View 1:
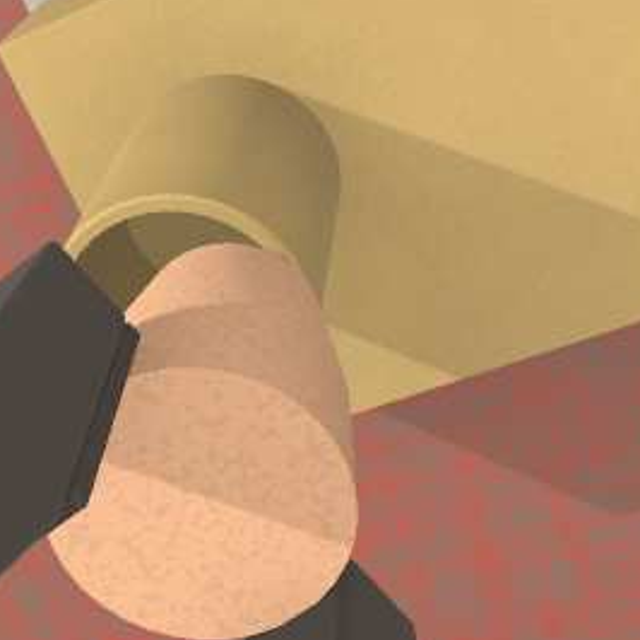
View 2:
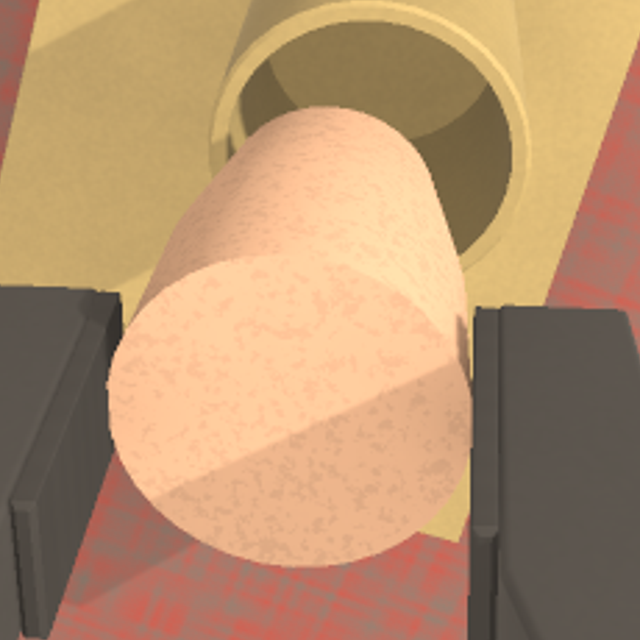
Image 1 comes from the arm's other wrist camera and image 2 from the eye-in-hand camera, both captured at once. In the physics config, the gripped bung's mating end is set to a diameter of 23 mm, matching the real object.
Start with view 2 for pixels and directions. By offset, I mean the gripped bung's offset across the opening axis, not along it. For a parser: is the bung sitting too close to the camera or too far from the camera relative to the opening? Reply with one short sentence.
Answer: It is too far from the camera.
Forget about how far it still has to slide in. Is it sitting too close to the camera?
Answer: No
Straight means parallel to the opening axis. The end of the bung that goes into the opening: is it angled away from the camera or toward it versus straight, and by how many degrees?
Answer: Toward the camera, 2°
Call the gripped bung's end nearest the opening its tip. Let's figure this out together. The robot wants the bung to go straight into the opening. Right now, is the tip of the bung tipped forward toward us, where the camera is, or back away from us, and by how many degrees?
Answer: Forward toward us, 2 degrees.
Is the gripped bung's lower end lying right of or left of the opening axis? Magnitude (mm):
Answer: 3 mm left
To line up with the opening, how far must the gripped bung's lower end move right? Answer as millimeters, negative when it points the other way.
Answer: 3
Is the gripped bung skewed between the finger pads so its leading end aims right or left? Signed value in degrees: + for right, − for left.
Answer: 0
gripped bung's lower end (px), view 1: (231, 327)
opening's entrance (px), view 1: (178, 323)
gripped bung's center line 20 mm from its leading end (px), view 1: (210, 438)
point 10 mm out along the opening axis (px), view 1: (160, 374)
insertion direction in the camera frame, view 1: [0.15, -0.36, 0.92]
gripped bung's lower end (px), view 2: (329, 203)
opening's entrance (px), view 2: (368, 155)
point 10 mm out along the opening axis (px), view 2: (362, 208)
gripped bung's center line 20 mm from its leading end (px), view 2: (304, 334)
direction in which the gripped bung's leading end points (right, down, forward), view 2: [0.10, -0.35, 0.93]
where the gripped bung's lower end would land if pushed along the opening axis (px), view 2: (330, 200)
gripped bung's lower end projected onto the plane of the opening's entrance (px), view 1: (232, 324)
